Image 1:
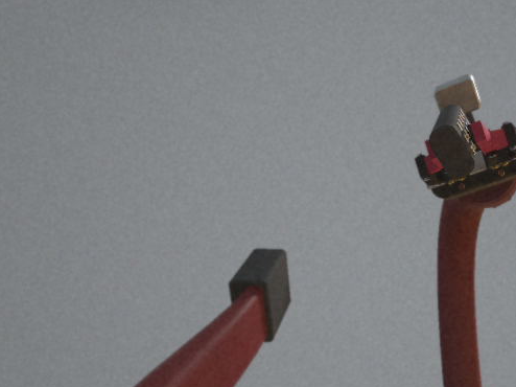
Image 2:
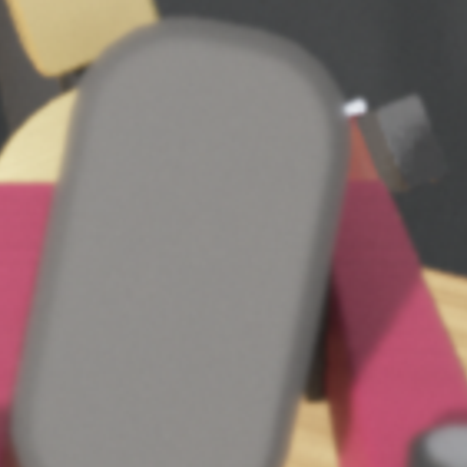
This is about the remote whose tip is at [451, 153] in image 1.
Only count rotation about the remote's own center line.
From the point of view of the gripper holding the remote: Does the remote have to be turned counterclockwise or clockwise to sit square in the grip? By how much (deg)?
counterclockwise, 11°
